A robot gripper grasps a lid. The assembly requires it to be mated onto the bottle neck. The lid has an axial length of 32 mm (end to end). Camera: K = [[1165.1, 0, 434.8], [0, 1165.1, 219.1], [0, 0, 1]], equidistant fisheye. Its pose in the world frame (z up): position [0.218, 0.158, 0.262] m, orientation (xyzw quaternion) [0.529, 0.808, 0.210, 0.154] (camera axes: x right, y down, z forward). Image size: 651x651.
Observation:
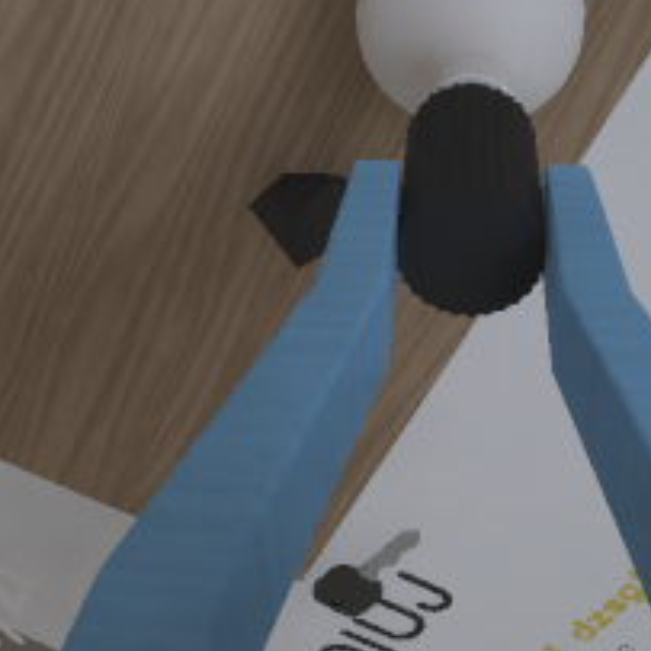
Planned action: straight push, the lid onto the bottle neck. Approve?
Yes. It's lined up and straight, so guide it straight on.
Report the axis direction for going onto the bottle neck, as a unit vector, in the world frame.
[0.00, 0.00, -1.00]
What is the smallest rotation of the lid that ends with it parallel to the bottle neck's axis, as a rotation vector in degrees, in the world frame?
[0, 0, 0]
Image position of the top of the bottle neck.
x=470, y=119
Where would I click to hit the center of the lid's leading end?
x=471, y=141
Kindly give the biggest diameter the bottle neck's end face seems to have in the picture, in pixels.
97 px
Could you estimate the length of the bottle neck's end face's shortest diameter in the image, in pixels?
87 px
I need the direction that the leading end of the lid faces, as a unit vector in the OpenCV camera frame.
[0.03, -0.50, 0.86]
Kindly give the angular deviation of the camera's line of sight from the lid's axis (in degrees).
26.3°
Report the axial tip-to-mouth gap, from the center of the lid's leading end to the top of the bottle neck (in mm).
8 mm
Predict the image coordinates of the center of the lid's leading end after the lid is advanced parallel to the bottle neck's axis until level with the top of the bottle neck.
x=470, y=119
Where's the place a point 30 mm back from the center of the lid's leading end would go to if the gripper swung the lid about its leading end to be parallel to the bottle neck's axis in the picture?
x=471, y=246
